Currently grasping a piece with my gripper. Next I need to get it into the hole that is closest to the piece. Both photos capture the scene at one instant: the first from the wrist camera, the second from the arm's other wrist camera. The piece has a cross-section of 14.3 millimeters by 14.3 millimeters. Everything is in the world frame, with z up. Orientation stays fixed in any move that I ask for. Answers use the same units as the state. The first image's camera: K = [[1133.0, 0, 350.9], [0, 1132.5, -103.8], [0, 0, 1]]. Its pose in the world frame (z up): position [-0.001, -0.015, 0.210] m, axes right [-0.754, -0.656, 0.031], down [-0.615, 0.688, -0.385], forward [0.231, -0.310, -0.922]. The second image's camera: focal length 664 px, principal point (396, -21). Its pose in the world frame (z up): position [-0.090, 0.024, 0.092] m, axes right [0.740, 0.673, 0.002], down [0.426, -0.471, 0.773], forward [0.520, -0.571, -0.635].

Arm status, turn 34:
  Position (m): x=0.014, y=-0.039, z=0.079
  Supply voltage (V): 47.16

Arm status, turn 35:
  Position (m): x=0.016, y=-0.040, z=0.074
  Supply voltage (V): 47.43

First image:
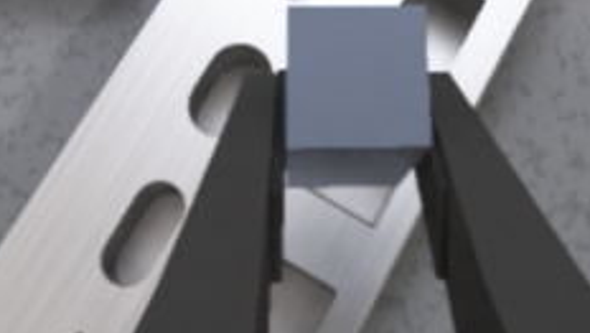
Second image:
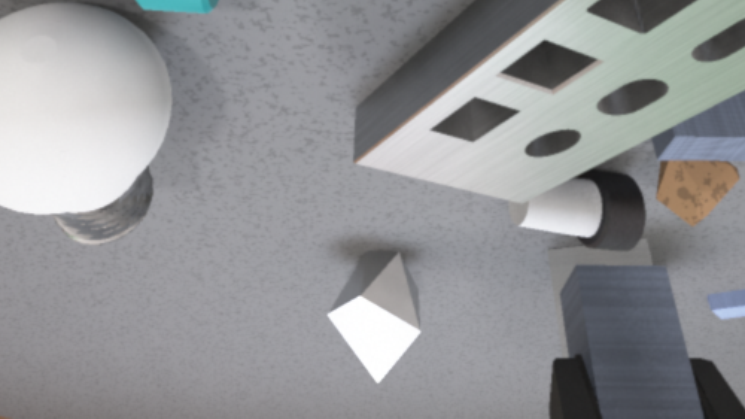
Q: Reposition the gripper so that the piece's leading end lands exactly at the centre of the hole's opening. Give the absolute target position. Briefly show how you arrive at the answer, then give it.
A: Now at x=0.016, y=-0.040, z=0.074
Move by x=0.000, y=-0.005, z=-0.043
x: 0.016 + 0.000 = 0.016
y: -0.040 - 0.005 = -0.045
z: 0.074 - 0.043 = 0.031
=> x=0.016, y=-0.045, z=0.031

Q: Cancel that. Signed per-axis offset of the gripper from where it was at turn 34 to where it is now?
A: x=0.002, y=-0.001, z=-0.005

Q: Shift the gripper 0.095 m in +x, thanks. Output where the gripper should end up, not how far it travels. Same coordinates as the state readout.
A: x=0.111, y=-0.040, z=0.074
